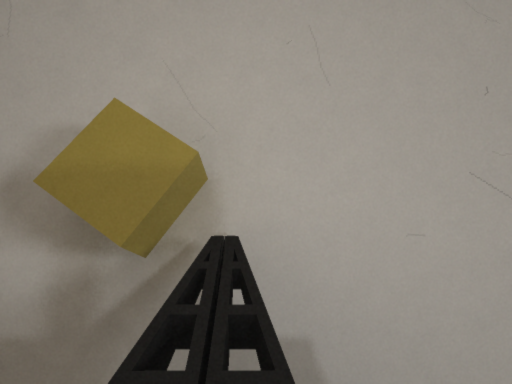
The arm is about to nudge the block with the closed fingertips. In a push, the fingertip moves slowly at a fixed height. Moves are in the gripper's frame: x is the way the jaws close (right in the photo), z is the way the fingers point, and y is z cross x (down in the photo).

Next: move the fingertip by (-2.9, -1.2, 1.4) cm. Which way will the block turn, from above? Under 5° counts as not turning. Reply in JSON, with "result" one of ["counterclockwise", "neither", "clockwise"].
{"result": "neither"}

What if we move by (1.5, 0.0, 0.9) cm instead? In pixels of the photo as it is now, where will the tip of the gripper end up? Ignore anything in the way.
(266, 225)
